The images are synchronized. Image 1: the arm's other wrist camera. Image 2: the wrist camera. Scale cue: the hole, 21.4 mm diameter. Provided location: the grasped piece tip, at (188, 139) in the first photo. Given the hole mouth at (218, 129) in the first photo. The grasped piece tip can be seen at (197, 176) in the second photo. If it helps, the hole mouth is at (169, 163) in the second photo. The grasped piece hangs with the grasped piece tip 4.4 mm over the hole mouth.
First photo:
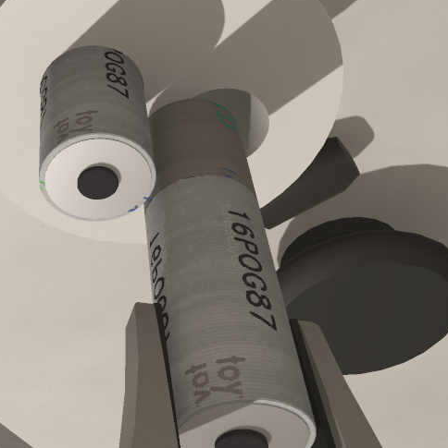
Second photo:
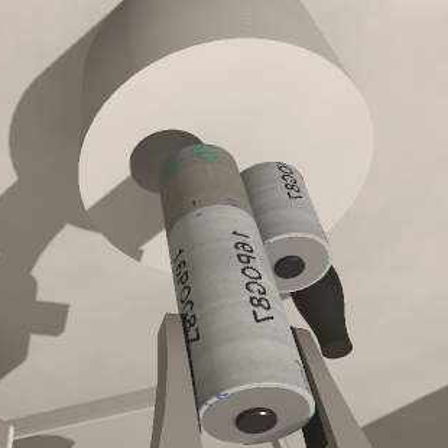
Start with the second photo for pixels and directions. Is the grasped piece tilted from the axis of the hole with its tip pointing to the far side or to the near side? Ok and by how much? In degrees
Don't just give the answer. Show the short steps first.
Tip at (197, 176)
50 mm back along its center line: (233, 327)
If it were straight, that would be at (227, 326)
The difference has a component of 1.8 px to the far side
At about 3.07 px/mm, that's 1.8 / 3.07 = 0.6 mm
Its tail end leans asin(0.6 / 50) = 1° that way, so its tip points to the near side
Answer: near side, 1°
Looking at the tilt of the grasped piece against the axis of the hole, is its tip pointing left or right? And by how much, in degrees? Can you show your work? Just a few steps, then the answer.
Tip at (197, 176)
50 mm back along its center line: (233, 327)
If it were straight, that would be at (227, 326)
The difference has a component of 6.4 px right
At about 5.05 px/mm, that's 6.4 / 5.05 = 1.3 mm
Its tail end leans asin(1.3 / 50) = 1° that way, so its tip points left
Answer: left, 1°
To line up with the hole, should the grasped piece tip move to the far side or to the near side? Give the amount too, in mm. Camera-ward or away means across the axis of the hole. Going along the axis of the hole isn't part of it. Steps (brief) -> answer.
The second photo: tip at (197, 176), hole at (169, 163)
The first photo: tip at (188, 139), hole at (218, 129)
Let g be the gap along the axis, d the offset away from the second photo's camera, and s the offset to the right in the second photo
s ≈ 6.8 mm
In the second photo it looks 4.4 mm out along the axis: 0.59 g + 0.8 d - 0.03 s = 4.4
In the first photo it looks 0.2 mm out along the axis: 0.63 g - 0.77 d - 0.09 s = 0.2
Solving: g = 4.4 mm, d = 2.5 mm
Answer: near side, 2.5 mm
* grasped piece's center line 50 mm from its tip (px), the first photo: (221, 328)
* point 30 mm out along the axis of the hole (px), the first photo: (244, 227)
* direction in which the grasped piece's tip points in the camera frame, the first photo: [0.03, -0.67, 0.74]
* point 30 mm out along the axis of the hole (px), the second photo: (179, 240)
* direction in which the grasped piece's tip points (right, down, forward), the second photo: [-0.03, -0.68, 0.73]
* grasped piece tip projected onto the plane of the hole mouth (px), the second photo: (195, 166)
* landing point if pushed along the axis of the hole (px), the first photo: (185, 126)
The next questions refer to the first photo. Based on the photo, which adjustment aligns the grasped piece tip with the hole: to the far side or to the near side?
far side
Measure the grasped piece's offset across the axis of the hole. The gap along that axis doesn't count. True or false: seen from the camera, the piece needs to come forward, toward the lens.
False
